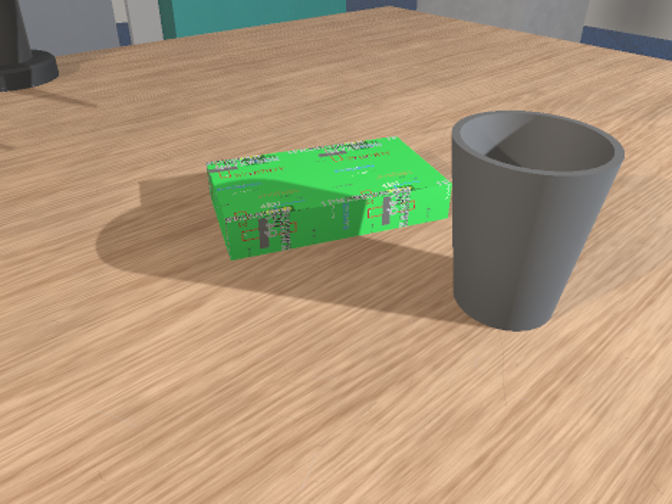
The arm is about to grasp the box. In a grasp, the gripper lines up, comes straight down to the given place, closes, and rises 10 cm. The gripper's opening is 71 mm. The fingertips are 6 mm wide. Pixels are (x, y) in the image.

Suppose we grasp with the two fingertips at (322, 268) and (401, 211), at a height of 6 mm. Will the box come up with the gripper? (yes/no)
no
